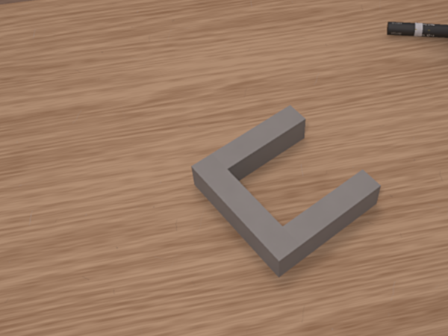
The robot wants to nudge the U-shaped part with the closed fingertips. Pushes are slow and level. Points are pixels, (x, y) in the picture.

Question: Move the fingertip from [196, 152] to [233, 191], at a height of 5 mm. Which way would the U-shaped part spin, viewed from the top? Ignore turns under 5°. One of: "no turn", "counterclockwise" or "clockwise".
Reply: counterclockwise
